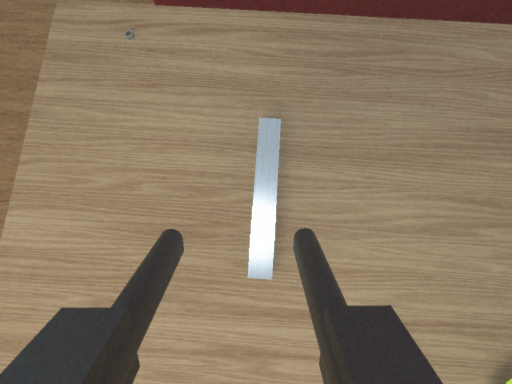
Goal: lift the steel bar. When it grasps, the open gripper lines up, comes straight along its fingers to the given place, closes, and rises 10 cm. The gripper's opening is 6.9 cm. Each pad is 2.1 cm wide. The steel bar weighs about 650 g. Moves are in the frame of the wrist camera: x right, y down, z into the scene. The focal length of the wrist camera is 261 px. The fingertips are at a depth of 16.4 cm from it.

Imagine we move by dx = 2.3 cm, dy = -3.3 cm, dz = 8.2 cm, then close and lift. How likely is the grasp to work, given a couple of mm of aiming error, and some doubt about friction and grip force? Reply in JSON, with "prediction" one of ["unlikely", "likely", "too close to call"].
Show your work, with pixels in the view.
Open fingertips: [232, 191] and [305, 191]
Their height above the table: 3.7 cm
Way in: clear.
Between the pads: nothing. They close 1.2 cm short of it.
Answer: {"prediction": "unlikely"}

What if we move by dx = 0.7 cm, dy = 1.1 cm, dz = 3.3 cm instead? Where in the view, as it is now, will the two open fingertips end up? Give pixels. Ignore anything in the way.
[204, 248] and [295, 248]

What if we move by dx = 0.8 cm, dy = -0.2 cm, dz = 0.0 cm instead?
[195, 239] and [305, 239]
